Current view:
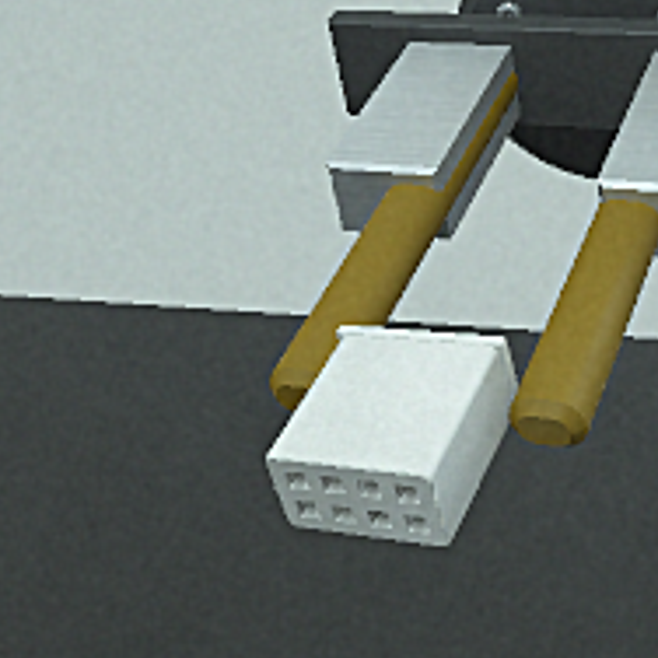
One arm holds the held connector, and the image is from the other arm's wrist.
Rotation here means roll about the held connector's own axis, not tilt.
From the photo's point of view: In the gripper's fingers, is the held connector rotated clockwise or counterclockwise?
Counterclockwise
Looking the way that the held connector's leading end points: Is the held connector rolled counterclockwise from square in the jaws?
No
